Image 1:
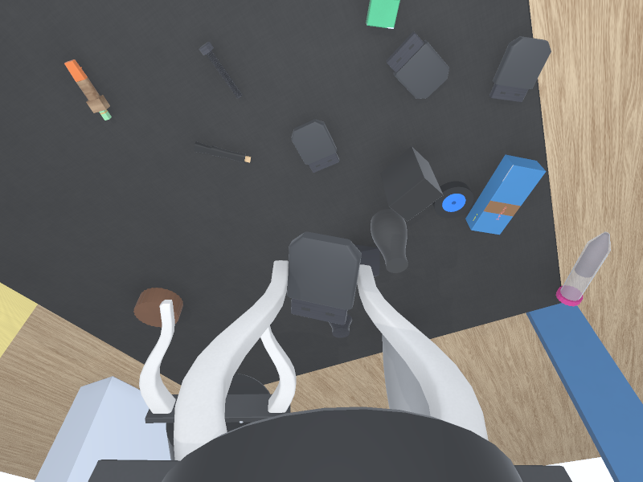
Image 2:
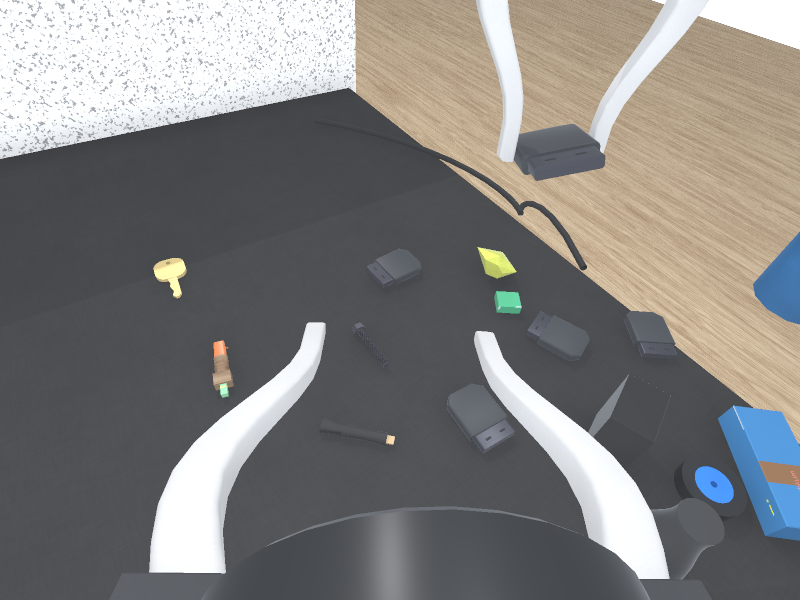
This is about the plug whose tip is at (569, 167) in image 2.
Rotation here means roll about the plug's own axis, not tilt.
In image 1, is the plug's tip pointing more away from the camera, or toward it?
Away

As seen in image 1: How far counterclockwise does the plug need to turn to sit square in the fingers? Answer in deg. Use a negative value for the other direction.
+15

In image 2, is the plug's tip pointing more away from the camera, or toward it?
Toward

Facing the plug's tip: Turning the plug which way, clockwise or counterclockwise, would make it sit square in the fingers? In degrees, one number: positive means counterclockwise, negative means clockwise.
-15
